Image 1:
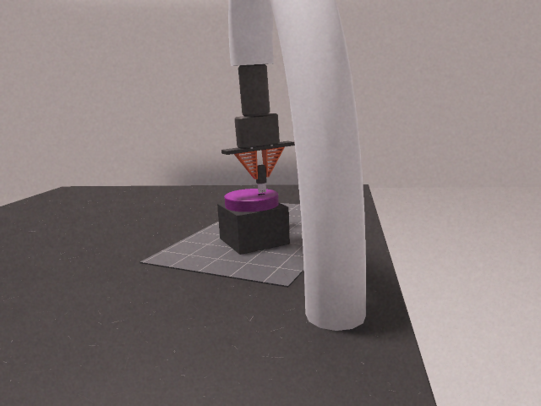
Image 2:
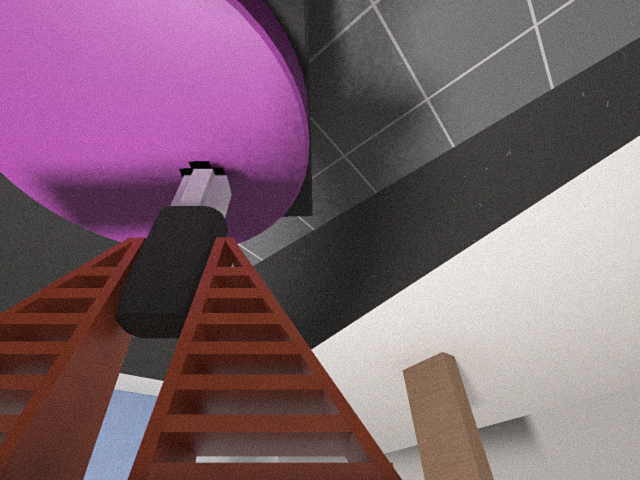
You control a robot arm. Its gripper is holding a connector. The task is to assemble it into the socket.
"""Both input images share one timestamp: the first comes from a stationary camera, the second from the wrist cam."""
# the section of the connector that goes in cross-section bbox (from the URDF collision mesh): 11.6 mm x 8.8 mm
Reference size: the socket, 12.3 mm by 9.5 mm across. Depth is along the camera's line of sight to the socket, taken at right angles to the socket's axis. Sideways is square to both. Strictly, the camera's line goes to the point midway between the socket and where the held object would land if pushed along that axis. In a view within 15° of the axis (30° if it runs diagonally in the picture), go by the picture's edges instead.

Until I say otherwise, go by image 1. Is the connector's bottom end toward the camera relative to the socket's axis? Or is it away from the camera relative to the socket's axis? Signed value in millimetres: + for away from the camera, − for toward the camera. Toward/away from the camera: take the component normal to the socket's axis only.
1

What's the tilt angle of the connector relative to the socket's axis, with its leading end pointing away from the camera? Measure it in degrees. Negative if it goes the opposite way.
1

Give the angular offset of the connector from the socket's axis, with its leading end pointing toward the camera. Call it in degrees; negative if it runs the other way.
-1

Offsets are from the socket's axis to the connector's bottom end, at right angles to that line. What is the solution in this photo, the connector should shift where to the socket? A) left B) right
A

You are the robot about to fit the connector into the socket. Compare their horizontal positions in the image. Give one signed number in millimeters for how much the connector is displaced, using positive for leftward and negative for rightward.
-2 mm

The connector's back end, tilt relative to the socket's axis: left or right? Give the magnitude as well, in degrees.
2 deg left

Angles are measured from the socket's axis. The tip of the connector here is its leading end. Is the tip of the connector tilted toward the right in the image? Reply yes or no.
yes

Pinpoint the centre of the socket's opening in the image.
(261, 194)

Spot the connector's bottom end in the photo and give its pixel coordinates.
(262, 192)

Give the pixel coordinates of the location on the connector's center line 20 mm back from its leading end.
(261, 180)

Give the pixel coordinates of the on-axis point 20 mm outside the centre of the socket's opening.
(260, 182)

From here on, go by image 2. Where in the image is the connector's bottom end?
(208, 184)

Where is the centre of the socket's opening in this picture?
(204, 178)

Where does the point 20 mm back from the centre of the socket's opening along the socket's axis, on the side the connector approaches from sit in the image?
(188, 228)

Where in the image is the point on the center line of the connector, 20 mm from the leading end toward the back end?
(189, 236)

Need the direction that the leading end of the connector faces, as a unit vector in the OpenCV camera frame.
[0.00, -0.74, 0.68]

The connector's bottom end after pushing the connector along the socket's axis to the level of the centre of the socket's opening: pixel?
(210, 177)

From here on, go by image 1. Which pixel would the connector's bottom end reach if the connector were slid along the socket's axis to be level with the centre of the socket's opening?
(262, 194)
